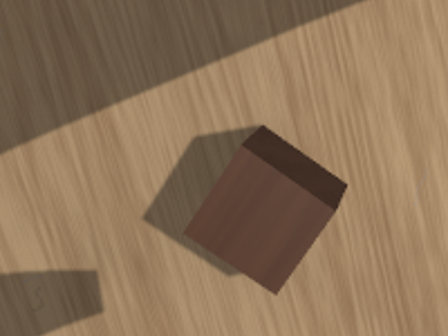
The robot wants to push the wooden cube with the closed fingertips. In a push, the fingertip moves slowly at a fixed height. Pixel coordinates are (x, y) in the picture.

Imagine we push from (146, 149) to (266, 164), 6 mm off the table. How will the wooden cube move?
It slides, and turns clockwise by about 30° (seen from above).
